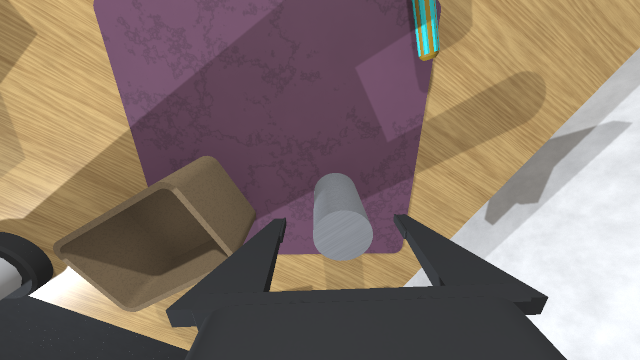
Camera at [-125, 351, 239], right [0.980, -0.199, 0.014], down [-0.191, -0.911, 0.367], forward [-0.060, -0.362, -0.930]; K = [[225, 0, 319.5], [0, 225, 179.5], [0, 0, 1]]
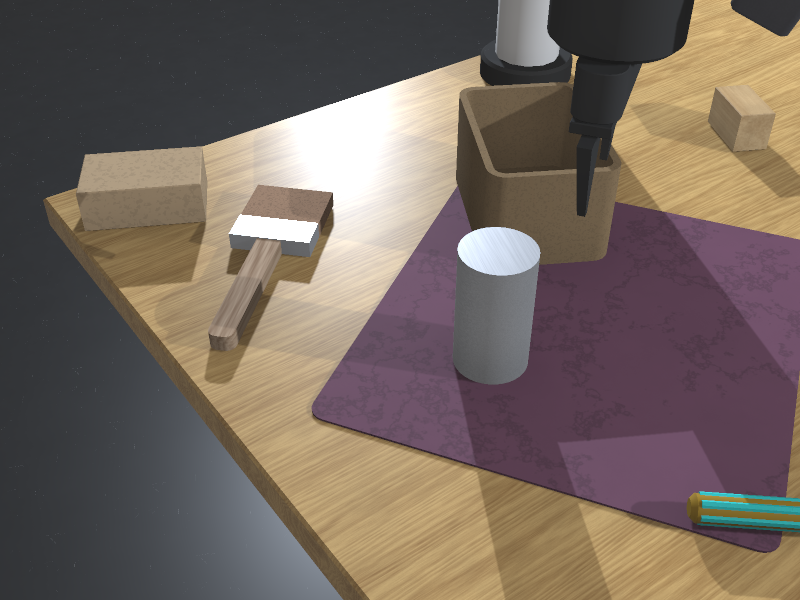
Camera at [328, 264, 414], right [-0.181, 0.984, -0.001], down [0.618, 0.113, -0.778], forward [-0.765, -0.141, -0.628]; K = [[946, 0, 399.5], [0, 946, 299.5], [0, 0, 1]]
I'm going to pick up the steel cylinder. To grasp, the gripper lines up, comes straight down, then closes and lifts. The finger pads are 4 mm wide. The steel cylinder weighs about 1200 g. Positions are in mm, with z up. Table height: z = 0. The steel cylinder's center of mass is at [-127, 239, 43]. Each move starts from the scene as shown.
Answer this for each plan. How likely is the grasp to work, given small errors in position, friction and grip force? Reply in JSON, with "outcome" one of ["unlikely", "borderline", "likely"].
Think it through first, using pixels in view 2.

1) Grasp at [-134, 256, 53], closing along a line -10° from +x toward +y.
Open fingertips: [513, 317] and [536, 263]
Their height above the table: 53 mm
Way in: a finger hits the steel cylinder at [514, 273].
Answer: {"outcome": "unlikely"}

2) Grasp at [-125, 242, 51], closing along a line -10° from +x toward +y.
Open fingertips: [488, 327] and [512, 273]
Their height above the table: 51 mm
Way in: clear.
The fingers overlap it by 35 mm from their tips.
Width at the pads: 48 mm
Once gripped, the pads press on it about 5° from head-on.
Weight: about 1200 g
Center of mass: [494, 306], 4 mm horizontally from the middle of where it's gripped
The pads can hold that.
Answer: {"outcome": "likely"}
